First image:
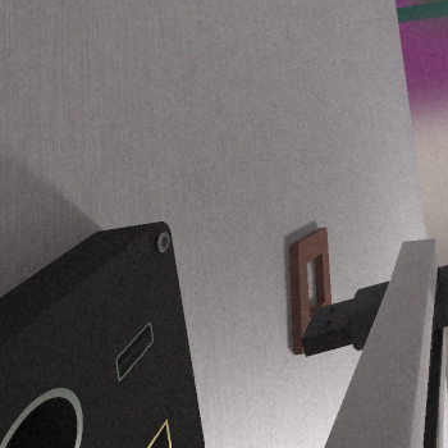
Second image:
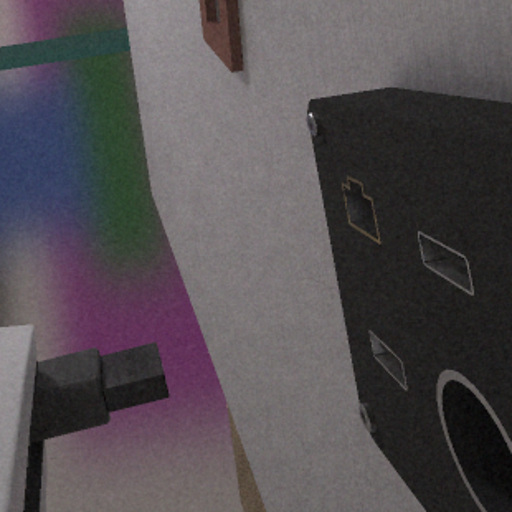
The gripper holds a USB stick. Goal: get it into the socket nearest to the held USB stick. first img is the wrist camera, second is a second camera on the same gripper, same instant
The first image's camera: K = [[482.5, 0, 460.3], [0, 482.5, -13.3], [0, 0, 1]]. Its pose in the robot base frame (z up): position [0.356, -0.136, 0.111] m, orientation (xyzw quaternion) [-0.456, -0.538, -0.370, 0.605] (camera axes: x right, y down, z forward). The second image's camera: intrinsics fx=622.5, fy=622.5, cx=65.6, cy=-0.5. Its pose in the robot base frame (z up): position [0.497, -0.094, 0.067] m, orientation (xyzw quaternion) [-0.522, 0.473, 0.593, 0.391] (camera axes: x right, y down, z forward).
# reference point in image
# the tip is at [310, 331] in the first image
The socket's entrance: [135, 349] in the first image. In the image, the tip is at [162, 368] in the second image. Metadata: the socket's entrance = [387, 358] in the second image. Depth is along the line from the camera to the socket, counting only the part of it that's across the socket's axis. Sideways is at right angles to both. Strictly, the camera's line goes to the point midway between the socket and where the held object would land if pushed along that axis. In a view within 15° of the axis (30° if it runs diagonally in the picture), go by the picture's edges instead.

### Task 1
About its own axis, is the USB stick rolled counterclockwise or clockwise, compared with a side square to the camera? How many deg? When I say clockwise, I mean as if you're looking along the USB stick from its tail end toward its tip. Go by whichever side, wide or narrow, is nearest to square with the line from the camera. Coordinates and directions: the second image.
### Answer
29° clockwise
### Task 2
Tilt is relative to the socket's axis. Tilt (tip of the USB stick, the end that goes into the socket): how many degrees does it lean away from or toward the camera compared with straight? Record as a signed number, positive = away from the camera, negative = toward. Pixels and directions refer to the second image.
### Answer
-4°
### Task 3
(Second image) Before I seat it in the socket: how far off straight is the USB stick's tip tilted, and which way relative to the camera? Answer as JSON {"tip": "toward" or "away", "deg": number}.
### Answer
{"tip": "toward", "deg": 4}
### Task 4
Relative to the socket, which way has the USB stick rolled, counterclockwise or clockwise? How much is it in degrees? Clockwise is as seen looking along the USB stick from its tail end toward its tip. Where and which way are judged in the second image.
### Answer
2° clockwise
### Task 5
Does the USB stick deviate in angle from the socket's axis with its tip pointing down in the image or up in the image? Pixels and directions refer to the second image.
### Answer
Up
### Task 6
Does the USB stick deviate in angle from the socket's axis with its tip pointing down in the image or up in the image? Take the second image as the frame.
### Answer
Up
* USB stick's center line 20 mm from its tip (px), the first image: [387, 310]
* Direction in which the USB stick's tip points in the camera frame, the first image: [-0.97, 0.25, -0.02]
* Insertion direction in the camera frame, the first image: [-0.99, 0.15, -0.01]
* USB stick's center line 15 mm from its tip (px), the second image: [89, 386]
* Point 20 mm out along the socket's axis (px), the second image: [284, 374]
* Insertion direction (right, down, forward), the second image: [0.99, -0.15, -0.01]
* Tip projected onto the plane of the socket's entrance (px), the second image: [379, 335]
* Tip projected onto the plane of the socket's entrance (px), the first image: [142, 358]
